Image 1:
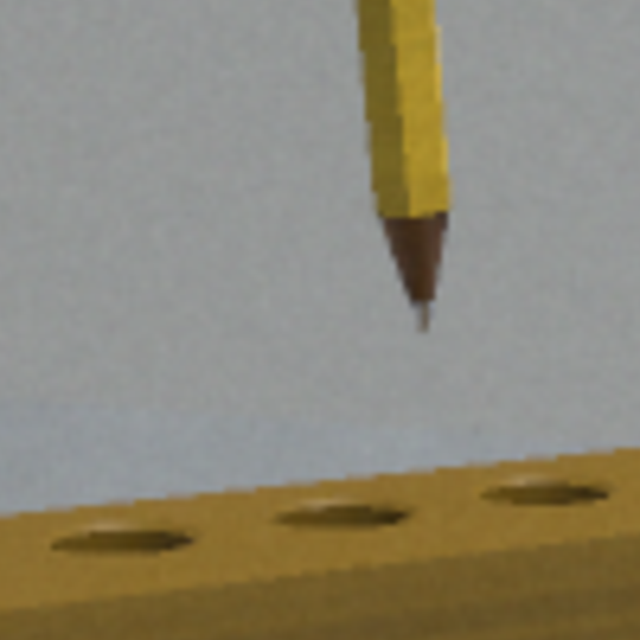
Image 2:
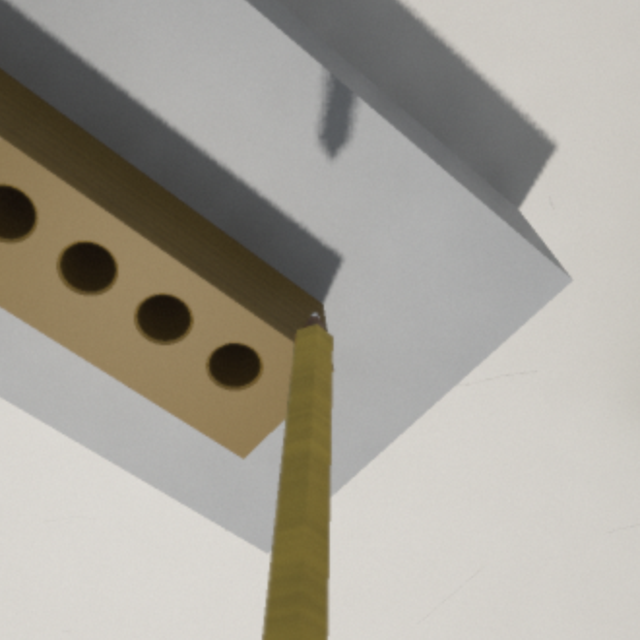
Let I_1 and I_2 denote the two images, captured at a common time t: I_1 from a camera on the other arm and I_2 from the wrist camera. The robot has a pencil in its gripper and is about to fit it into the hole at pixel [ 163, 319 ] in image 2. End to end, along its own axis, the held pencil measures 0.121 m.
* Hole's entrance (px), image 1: (341, 512)
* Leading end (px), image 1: (424, 330)
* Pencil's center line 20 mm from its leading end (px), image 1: (406, 132)
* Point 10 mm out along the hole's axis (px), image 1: (341, 403)
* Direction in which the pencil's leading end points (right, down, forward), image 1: [0.05, 0.97, 0.22]
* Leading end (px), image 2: (314, 314)
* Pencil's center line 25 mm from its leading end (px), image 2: (311, 375)
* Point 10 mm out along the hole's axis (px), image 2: (159, 342)
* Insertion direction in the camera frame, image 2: [-0.01, -0.49, 0.87]
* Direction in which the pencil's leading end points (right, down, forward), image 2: [0.09, -0.45, 0.89]
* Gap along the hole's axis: 11.2 mm
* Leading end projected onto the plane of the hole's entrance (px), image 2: (311, 289)
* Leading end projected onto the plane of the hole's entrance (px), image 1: (424, 441)
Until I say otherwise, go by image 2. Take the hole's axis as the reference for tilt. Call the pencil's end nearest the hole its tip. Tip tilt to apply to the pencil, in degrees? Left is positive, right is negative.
+6°
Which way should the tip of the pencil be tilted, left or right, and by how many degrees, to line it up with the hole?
Left, 6 degrees
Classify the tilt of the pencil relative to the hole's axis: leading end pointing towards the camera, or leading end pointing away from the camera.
Away
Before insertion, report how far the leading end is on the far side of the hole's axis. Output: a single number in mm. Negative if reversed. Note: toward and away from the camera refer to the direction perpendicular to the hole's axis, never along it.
-8.8
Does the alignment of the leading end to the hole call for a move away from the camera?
Yes
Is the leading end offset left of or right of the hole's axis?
Right
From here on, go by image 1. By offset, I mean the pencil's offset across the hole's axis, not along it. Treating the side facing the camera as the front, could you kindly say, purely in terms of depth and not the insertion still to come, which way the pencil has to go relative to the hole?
Toward the front
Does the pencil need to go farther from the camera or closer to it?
Closer to the camera, by 33.3 mm.
